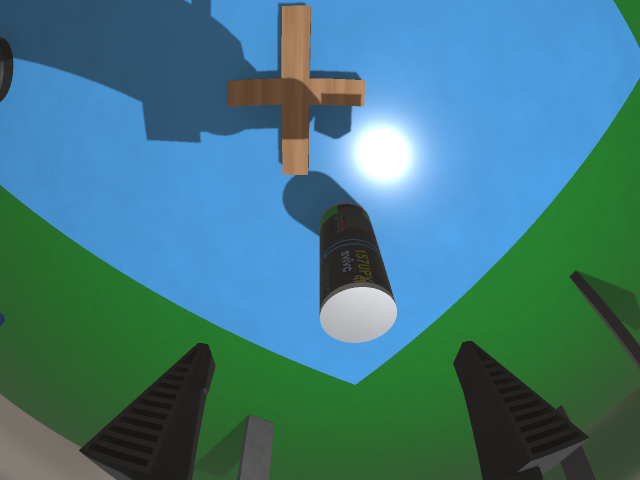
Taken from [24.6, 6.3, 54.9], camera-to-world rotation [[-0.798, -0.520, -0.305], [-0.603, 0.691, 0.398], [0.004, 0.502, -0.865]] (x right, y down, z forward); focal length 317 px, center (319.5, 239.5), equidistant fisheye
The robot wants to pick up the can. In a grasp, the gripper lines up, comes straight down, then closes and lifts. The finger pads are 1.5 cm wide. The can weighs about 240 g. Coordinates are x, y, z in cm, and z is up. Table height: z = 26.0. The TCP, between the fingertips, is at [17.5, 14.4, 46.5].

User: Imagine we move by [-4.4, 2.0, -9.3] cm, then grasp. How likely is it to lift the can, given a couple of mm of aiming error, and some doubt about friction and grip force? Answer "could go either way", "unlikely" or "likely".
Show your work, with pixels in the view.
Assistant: Open fingertips: [286, 294] and [429, 293]
Their height above the table: 11.2 cm
Way in: clear.
The fingers overlap it by 2.2 cm from their tips.
Width at the pads: 5.2 cm
Once gripped, the pads press on it head-on.
Weight: about 240 g
Center of mass: [350, 262], 0.2 cm horizontally from the middle of where it's gripped
The pads can hold that.
Answer: likely
